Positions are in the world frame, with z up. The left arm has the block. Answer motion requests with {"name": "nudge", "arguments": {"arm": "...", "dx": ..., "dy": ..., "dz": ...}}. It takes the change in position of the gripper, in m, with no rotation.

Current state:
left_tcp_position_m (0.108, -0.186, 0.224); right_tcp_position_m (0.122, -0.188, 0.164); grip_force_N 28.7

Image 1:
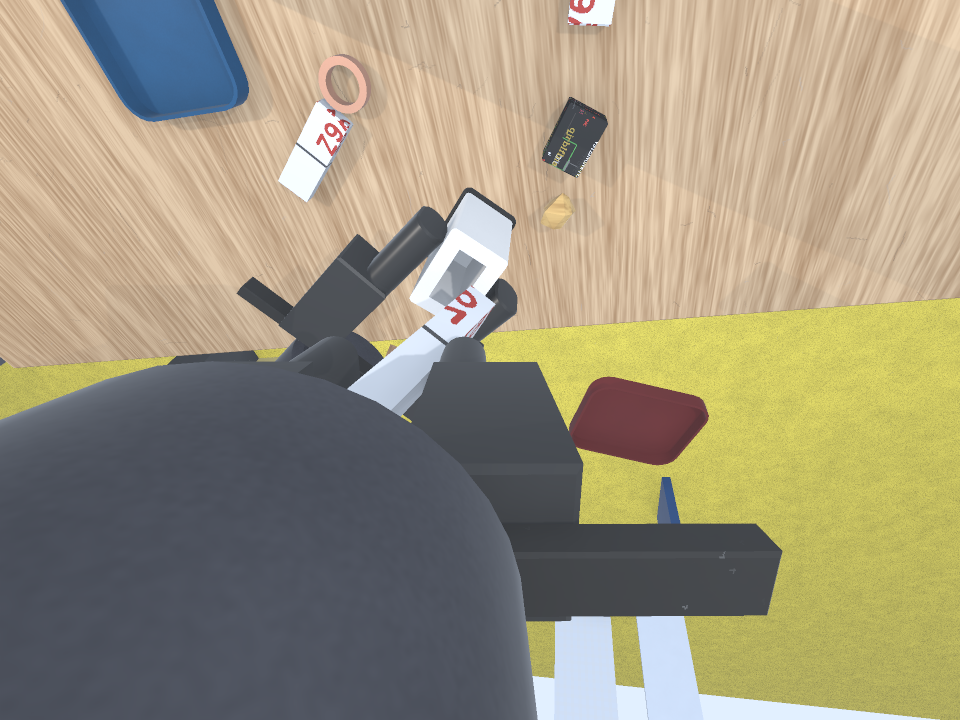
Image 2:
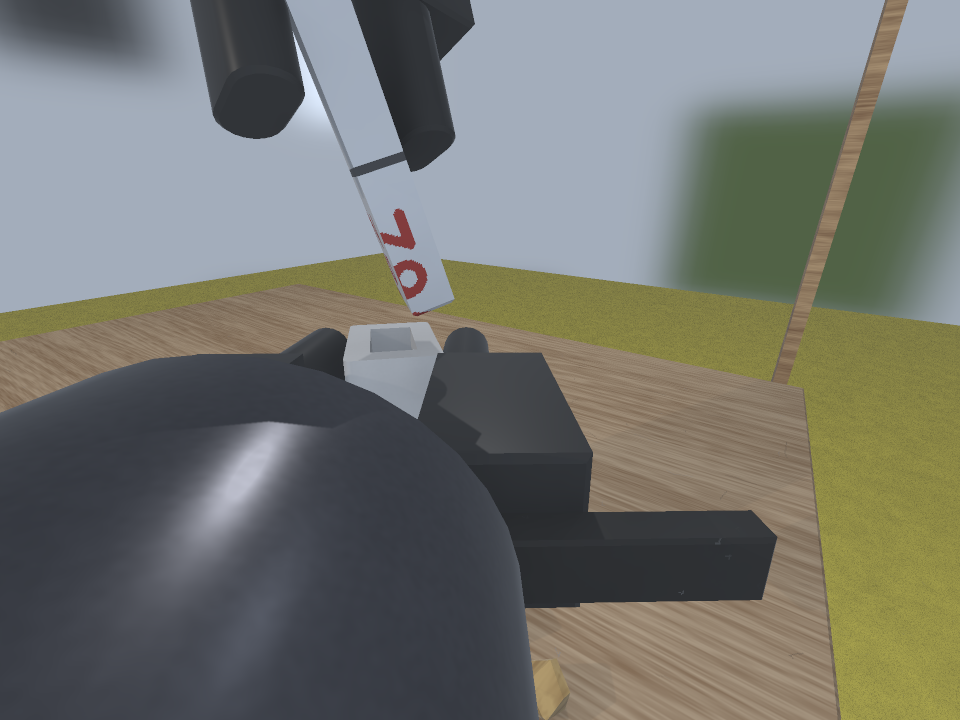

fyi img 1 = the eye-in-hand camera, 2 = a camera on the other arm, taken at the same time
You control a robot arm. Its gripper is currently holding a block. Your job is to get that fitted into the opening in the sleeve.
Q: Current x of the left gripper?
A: 0.108 m
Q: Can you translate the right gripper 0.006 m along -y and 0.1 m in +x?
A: {"name": "nudge", "arguments": {"arm": "right", "dx": 0.100, "dy": -0.006, "dz": 0.000}}
